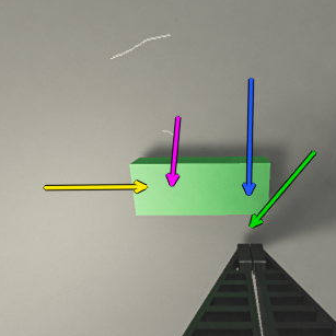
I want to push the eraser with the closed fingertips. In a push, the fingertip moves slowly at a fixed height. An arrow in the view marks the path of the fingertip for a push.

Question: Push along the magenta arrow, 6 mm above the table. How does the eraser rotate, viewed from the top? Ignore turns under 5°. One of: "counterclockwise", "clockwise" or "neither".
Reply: counterclockwise
